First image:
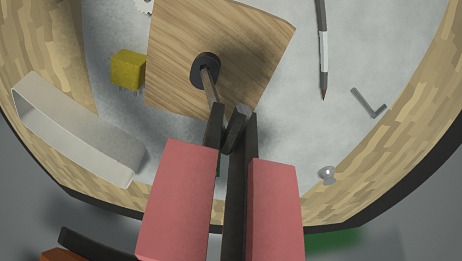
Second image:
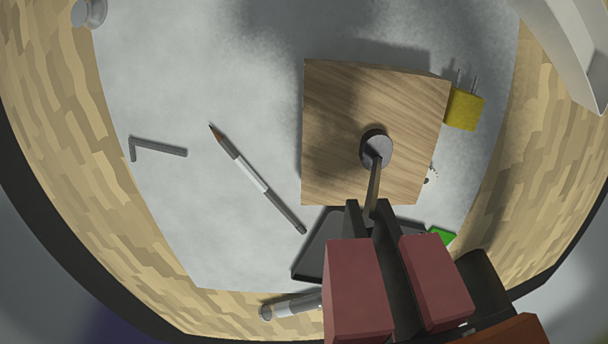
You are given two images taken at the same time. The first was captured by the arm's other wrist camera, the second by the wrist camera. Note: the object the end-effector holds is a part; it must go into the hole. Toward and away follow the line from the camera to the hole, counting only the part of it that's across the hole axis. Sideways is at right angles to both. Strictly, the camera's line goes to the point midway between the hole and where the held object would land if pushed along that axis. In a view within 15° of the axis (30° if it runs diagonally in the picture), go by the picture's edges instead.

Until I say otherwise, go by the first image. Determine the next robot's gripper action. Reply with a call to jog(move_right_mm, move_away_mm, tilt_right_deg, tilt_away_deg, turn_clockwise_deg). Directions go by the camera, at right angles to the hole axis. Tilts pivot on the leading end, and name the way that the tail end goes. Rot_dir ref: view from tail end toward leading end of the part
jog(-1.0, -0.9, -19, 1, 2)
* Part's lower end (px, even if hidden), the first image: (204, 71)
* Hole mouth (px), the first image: (204, 68)
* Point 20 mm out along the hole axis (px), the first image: (198, 82)
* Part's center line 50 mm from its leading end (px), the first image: (221, 124)
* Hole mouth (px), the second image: (377, 159)
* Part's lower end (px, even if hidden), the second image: (377, 160)
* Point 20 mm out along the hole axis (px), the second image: (386, 177)
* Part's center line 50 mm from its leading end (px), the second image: (369, 209)
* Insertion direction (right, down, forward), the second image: [0.00, -0.55, 0.83]
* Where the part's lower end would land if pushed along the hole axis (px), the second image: (376, 158)
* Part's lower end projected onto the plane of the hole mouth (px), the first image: (205, 70)
